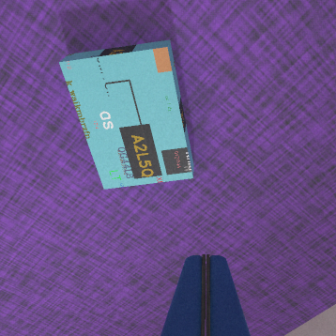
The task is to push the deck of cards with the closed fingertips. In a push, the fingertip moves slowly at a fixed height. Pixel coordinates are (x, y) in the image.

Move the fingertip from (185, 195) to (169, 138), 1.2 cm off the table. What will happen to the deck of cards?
It slides, and turns counterclockwise by about 15° (seen from above).
